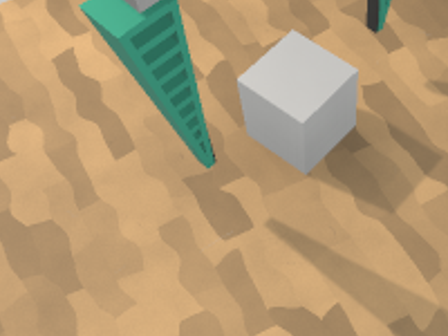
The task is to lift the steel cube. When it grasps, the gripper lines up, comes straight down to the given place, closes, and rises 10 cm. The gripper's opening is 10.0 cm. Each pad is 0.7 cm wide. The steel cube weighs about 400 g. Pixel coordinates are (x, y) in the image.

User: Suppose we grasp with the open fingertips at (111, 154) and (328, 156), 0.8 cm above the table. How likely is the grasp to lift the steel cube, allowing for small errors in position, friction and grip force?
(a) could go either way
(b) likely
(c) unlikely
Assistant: c
